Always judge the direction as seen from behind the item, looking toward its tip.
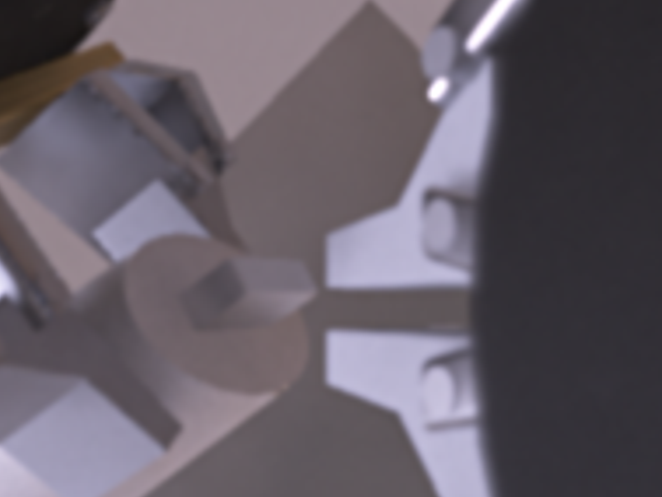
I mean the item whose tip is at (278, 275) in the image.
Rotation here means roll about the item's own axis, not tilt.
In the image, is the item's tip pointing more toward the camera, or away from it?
Toward
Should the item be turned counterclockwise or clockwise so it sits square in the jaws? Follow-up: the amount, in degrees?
Clockwise, 28 degrees
